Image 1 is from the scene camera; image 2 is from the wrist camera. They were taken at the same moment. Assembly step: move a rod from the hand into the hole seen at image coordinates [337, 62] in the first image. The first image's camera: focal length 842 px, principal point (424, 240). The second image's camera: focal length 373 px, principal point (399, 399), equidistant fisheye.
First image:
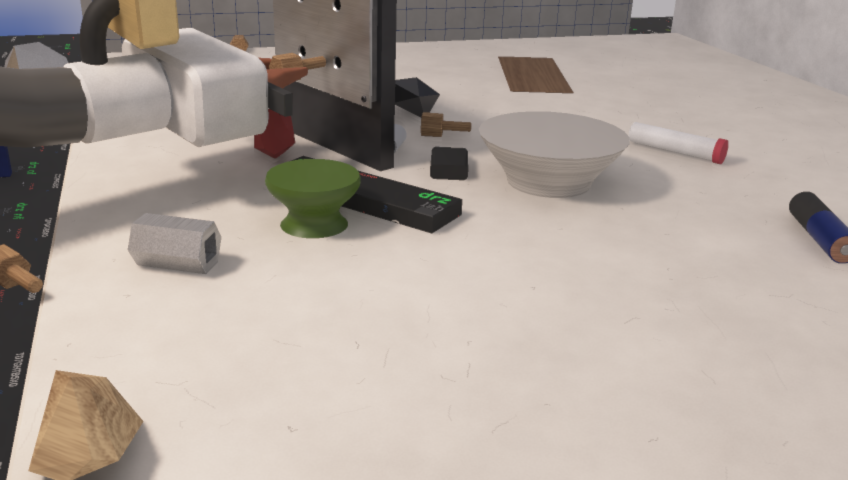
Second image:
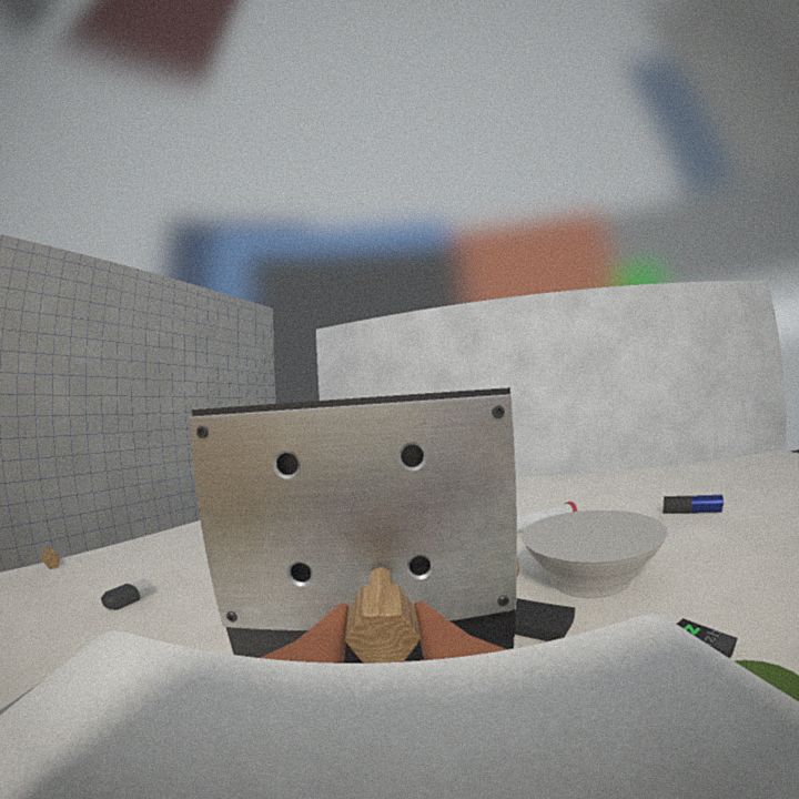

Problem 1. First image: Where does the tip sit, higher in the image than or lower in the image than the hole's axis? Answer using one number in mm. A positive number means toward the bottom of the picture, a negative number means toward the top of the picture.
-2.4
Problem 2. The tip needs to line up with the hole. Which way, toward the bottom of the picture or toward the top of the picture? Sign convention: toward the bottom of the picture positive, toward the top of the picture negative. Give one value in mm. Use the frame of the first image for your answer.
2.4
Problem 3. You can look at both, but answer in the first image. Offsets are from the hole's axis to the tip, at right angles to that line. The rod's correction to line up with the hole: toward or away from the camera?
Toward
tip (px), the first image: (323, 61)
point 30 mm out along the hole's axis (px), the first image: (300, 68)
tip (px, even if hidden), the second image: (380, 576)
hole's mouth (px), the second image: (420, 567)
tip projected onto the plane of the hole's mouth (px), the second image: (380, 574)
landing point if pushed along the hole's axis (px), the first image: (325, 61)
